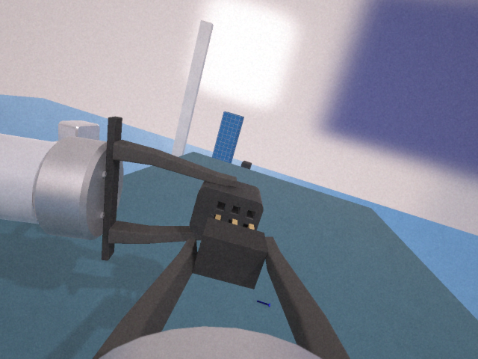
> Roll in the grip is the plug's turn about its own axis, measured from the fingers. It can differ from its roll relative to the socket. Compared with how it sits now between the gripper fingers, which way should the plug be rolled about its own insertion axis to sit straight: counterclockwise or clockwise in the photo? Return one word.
counterclockwise
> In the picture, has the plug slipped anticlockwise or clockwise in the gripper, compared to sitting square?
clockwise
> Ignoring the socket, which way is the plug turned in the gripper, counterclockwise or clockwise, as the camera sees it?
It's turned clockwise in the gripper.
